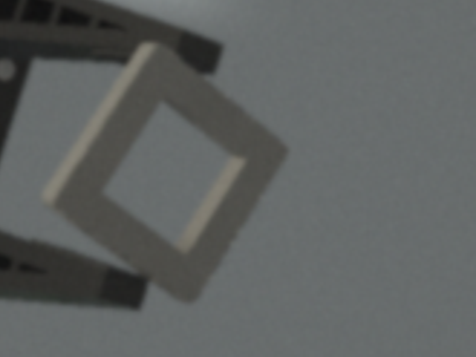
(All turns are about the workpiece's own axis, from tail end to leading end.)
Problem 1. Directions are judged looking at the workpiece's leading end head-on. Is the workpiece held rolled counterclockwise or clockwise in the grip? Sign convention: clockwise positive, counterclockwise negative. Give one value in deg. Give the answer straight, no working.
17
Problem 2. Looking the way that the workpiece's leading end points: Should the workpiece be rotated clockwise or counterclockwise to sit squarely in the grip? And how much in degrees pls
Clockwise, 17°
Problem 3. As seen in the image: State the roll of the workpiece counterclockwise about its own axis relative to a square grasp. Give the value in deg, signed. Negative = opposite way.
-17
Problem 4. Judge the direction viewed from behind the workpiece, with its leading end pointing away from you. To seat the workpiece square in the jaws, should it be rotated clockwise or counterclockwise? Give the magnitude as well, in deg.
Clockwise, 17°
